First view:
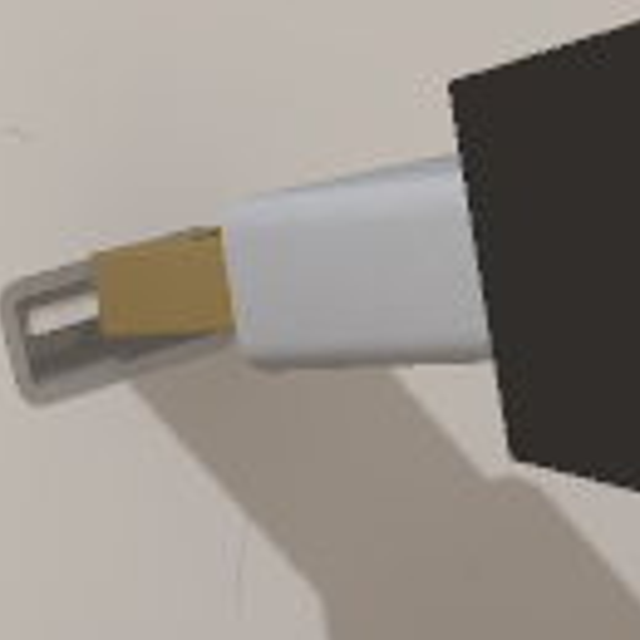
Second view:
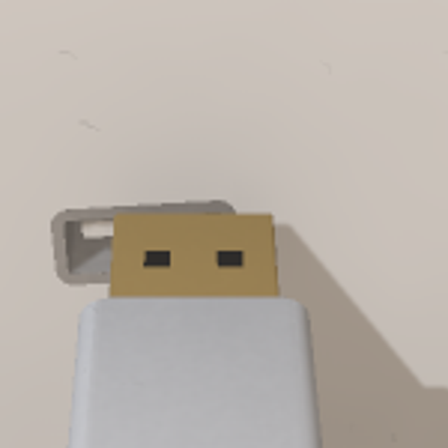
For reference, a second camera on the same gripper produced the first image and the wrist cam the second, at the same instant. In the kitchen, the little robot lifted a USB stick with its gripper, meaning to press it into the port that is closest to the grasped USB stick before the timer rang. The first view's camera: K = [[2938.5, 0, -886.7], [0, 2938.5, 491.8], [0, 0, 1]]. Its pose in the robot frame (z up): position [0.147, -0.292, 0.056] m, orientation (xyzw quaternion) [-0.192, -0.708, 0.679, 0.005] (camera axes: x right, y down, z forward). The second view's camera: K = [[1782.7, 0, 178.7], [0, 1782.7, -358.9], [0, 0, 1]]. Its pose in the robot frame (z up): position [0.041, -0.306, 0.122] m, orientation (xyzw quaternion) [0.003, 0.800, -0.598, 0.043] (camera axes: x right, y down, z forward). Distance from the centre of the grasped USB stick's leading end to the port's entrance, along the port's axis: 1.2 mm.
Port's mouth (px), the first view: [119, 315]
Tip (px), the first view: [188, 275]
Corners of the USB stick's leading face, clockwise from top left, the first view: [86, 253], [274, 213], [288, 297], [100, 339]
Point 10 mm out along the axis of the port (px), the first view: [250, 302]
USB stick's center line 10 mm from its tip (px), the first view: [325, 264]
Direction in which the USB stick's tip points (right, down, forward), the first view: [-0.32, -0.01, 0.95]
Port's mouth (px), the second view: [145, 242]
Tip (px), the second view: [193, 237]
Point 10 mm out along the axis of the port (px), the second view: [142, 327]
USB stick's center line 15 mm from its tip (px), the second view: [194, 374]
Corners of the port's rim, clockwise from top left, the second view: [62, 220], [223, 211], [227, 264], [68, 274]
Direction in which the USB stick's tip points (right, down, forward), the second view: [0.00, -0.30, 0.95]
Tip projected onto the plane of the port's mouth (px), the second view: [193, 227]
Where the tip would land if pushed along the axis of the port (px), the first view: [172, 277]

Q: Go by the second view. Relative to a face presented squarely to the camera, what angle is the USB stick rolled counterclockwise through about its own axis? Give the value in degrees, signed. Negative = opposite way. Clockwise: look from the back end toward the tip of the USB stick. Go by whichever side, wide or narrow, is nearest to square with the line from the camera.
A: 0

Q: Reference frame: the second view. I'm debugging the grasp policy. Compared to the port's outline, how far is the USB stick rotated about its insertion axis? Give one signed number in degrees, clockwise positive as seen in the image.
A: 4°

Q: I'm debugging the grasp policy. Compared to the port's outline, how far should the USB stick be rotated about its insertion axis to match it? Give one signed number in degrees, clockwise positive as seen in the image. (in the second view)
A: -4°

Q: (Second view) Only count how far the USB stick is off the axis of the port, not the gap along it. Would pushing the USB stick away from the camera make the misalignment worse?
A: No

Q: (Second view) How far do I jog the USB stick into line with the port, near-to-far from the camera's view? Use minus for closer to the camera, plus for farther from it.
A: +1.4 mm
